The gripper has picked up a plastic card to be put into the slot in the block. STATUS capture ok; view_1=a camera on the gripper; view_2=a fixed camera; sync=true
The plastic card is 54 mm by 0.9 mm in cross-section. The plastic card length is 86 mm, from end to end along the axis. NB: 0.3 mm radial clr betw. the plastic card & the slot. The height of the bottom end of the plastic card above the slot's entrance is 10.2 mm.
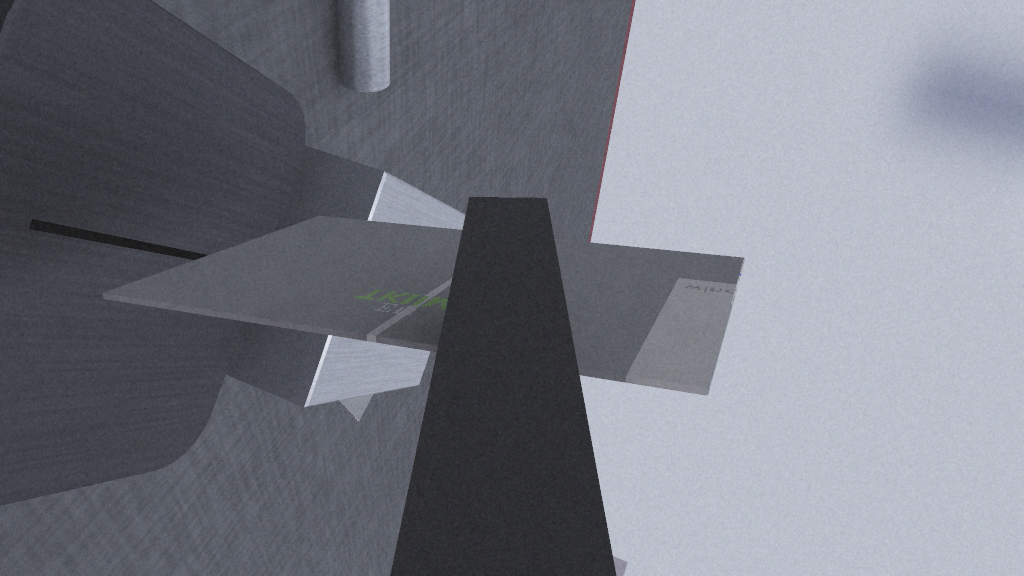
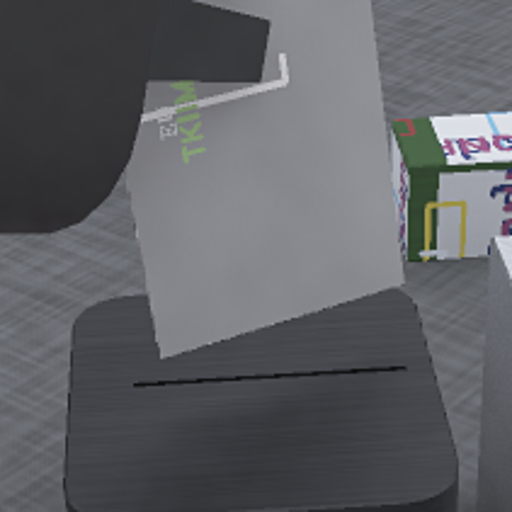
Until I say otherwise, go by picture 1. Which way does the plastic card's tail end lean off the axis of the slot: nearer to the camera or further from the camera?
Nearer
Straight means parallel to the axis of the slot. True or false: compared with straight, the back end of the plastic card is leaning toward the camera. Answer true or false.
true
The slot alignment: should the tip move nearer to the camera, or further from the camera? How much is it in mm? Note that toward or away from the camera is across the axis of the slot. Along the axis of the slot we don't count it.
Nearer, 3 mm
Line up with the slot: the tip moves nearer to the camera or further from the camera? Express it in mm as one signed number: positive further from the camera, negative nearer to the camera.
-3
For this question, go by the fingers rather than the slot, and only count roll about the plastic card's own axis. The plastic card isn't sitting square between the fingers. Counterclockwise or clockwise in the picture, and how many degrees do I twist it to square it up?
Counterclockwise, 25°
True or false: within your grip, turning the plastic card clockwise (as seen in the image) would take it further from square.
True
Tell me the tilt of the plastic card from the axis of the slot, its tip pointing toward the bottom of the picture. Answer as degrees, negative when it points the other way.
11
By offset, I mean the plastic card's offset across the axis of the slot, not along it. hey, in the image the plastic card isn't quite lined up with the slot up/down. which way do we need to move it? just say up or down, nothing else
down
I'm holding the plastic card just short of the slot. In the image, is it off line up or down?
up
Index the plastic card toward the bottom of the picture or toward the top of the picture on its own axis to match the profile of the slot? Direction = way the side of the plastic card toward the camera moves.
Up
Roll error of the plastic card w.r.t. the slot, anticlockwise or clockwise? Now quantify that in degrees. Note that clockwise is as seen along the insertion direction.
Anticlockwise, 23°
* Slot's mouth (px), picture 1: (162, 249)
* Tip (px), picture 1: (230, 249)
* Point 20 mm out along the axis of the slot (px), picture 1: (257, 286)
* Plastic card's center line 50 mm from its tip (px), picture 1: (491, 281)
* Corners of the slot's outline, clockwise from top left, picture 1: (37, 219), (248, 263), (246, 270), (33, 229)
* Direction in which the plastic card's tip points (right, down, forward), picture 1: [-0.94, -0.12, 0.33]
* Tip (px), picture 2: (285, 320)
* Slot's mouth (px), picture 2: (270, 376)
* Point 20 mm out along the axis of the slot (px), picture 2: (266, 287)
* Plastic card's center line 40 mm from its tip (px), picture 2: (253, 116)
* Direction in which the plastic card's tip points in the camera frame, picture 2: [0.15, 0.87, 0.46]
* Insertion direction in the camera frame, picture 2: [0.03, 0.78, 0.63]
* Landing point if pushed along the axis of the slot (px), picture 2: (287, 365)
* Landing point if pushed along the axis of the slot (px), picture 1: (183, 232)
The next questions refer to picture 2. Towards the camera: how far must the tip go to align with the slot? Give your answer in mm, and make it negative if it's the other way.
4
